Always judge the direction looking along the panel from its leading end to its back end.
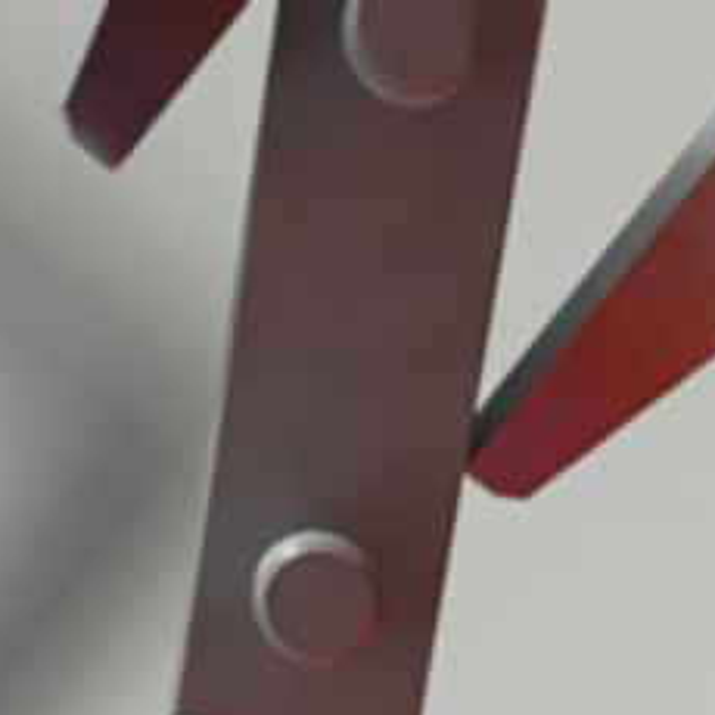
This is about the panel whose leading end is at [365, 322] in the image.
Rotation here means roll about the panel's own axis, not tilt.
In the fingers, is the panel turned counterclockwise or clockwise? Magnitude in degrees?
28° counterclockwise
